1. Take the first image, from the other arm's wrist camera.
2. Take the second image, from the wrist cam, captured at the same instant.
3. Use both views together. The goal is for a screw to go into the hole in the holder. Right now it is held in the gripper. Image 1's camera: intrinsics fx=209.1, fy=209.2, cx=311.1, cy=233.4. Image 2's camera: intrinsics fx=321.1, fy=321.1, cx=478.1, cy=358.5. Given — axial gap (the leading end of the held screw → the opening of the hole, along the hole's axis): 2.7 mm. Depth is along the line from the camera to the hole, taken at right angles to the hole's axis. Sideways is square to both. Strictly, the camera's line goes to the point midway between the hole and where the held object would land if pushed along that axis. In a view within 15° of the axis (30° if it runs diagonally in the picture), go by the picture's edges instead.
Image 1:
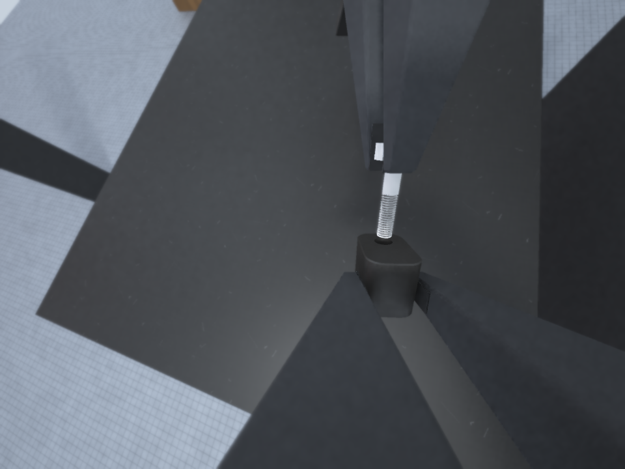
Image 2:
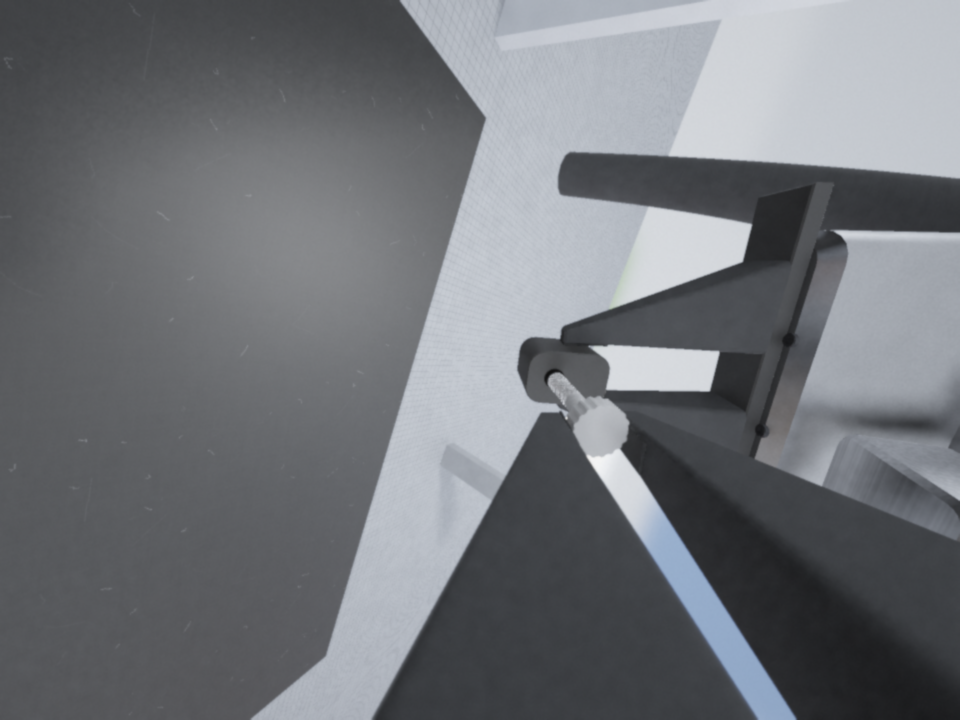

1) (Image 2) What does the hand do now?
Tilt the screw's back end 3° left, pivoting on its tip. Then guide it straight in.
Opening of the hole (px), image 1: (383, 241)
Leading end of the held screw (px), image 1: (384, 235)
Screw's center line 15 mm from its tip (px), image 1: (389, 199)
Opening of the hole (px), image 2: (554, 378)
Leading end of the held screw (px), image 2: (556, 380)
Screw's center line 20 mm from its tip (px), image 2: (577, 405)
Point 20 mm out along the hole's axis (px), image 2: (570, 402)
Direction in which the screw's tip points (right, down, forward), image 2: [-0.08, -0.29, 0.95]
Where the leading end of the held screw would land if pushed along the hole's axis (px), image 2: (554, 378)
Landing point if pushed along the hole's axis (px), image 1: (383, 241)
